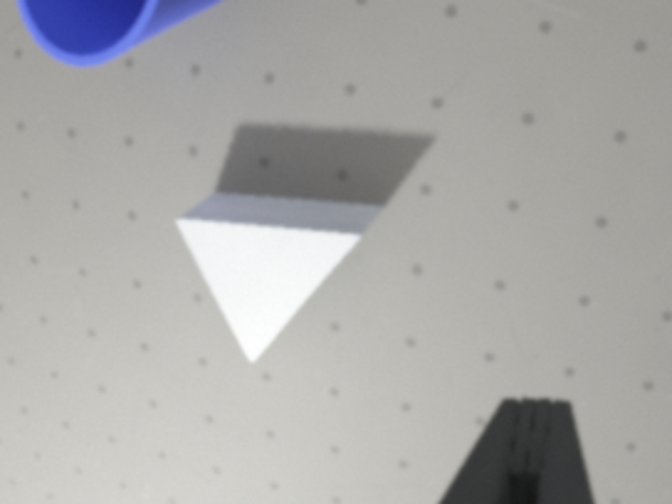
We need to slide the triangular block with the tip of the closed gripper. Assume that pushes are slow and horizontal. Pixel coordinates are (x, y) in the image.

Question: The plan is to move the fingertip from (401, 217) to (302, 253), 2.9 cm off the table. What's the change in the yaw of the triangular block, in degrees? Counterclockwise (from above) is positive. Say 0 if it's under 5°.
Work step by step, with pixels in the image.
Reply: In the image, it goes mostly left.
The center of mass is at (274, 258). Projected to the push's height, it's at (263, 269).
The push's line passes through the center of mass.
Pushing left, through the center of mass, slides it with almost no turn.
Answer: 0
